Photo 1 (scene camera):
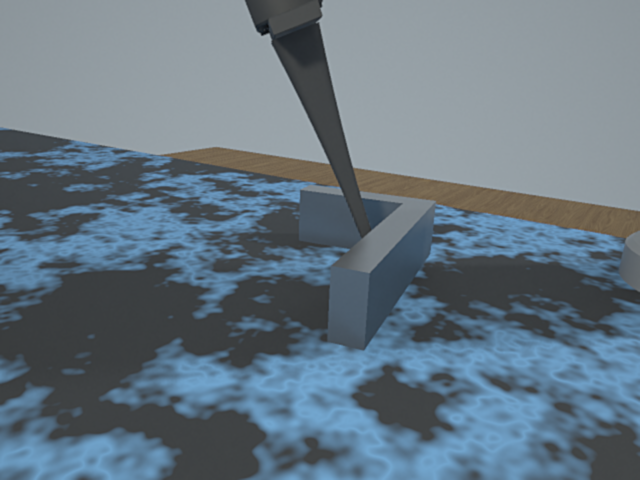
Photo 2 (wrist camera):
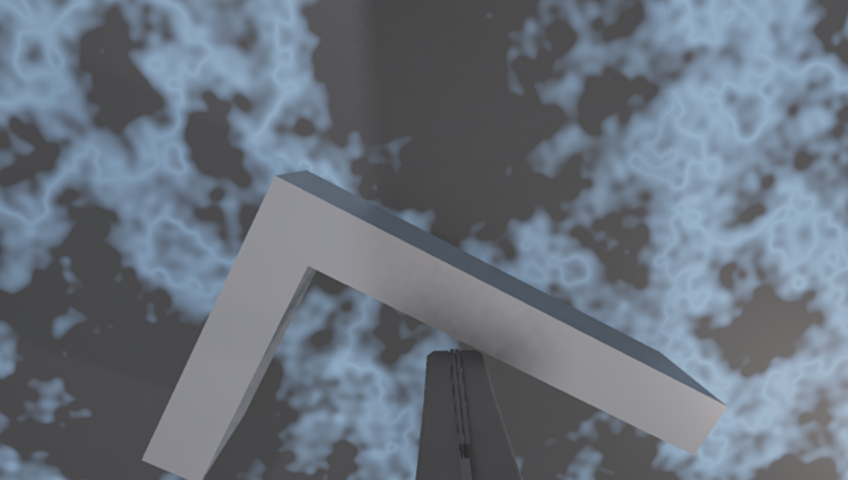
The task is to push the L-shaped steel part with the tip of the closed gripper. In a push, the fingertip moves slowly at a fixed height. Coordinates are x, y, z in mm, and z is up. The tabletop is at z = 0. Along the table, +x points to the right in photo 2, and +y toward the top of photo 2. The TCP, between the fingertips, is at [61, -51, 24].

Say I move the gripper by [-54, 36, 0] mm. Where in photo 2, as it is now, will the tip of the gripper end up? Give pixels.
[227, 214]

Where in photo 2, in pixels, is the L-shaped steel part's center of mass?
[405, 316]

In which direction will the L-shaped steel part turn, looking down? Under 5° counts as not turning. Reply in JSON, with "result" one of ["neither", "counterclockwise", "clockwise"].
{"result": "neither"}

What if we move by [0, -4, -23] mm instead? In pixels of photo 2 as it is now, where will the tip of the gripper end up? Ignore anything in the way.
[447, 336]

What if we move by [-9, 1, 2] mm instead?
[420, 355]

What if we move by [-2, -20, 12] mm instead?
[451, 458]

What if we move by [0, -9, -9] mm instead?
[450, 371]

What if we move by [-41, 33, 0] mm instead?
[281, 226]
